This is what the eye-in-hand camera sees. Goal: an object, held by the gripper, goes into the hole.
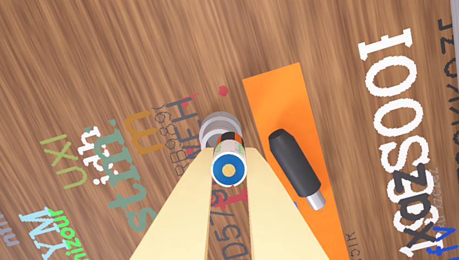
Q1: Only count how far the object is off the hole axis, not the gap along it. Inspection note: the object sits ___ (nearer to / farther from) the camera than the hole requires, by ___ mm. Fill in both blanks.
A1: Nearer to, 3.4 mm

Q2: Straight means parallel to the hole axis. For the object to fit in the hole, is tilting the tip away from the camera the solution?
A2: No

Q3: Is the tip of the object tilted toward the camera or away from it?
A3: away

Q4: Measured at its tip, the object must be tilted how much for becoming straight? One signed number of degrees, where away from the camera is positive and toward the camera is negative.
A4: -11.7°

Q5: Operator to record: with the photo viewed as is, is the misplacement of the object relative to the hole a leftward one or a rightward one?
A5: Rightward
